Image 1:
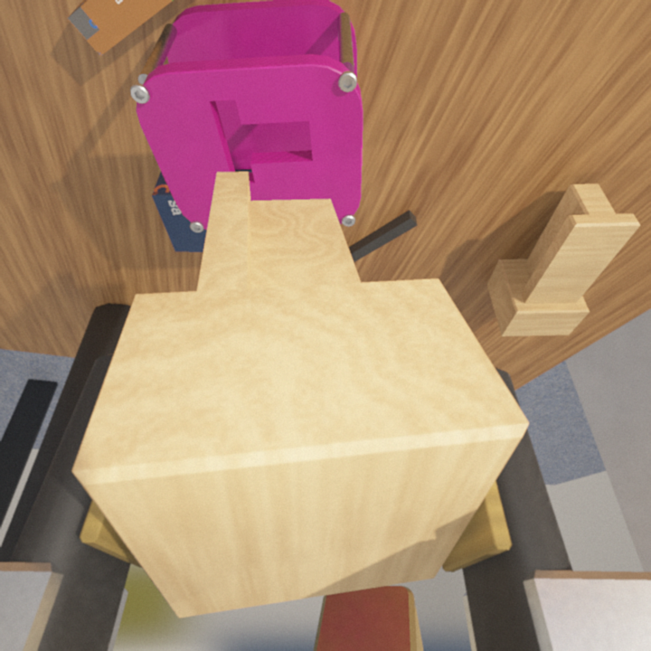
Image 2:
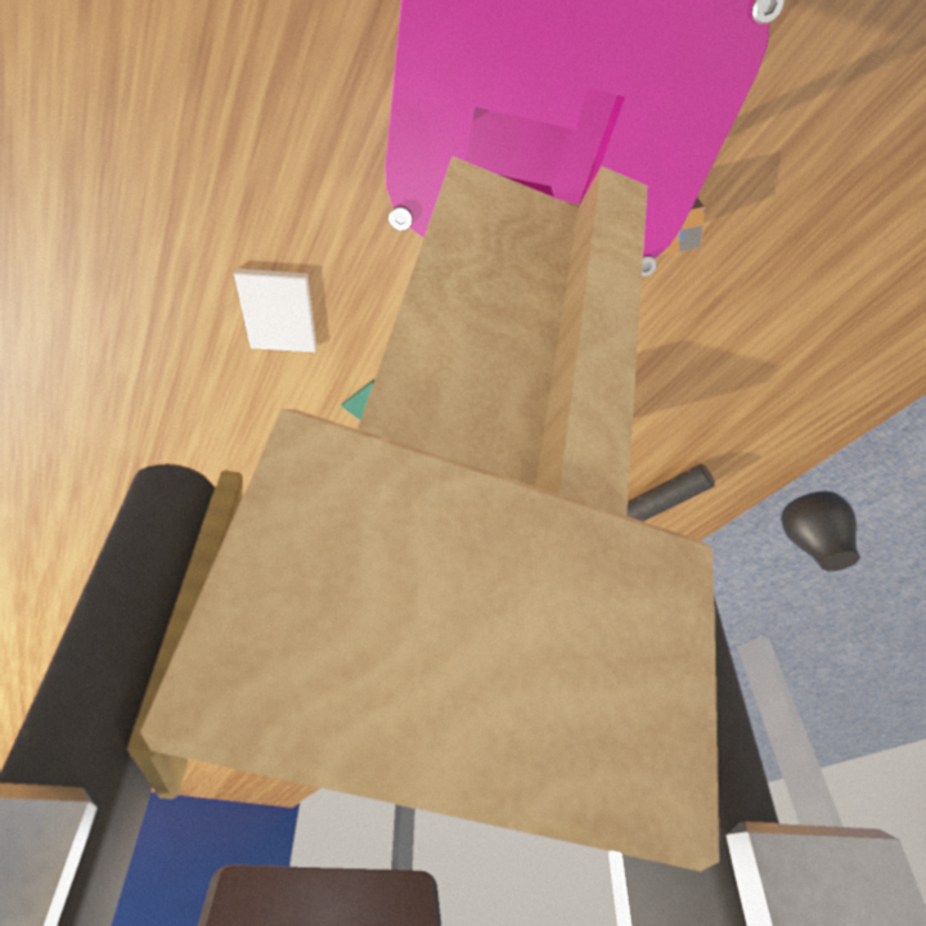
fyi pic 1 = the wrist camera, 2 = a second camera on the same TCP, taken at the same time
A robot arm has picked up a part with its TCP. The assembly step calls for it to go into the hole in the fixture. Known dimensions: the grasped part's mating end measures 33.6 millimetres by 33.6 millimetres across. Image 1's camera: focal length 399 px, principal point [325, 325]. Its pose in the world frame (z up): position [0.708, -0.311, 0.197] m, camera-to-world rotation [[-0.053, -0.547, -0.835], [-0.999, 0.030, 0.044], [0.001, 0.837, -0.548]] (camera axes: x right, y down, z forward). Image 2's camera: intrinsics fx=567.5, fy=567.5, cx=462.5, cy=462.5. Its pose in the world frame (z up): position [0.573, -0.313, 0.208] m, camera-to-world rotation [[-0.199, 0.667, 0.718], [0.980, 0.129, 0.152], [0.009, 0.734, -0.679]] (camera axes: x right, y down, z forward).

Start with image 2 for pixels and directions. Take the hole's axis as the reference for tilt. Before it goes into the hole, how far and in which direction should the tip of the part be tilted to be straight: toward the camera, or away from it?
9° away from the camera

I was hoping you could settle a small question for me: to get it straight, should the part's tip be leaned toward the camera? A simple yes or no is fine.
No

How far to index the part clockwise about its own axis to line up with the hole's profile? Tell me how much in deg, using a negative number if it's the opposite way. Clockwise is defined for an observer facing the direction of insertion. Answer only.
-6

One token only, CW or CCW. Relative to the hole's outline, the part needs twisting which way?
CCW

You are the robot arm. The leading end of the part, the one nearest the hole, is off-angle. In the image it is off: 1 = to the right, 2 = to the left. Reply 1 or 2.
1

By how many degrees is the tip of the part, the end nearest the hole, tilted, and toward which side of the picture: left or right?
15° to the right

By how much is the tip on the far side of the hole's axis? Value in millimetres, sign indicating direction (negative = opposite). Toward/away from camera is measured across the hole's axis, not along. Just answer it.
-4.5

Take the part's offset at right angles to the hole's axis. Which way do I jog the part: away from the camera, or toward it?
away
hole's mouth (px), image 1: [266, 144]
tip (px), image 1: [277, 222]
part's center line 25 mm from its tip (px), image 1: [282, 263]
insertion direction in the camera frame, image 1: [0.00, -0.84, 0.55]
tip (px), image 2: [523, 221]
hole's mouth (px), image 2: [534, 158]
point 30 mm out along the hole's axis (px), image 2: [547, 209]
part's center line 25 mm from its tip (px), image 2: [503, 314]
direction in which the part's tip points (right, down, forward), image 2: [0.20, -0.85, 0.48]
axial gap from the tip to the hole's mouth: 41.7 mm
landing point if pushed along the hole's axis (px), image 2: [509, 146]
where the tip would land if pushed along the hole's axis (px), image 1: [284, 146]
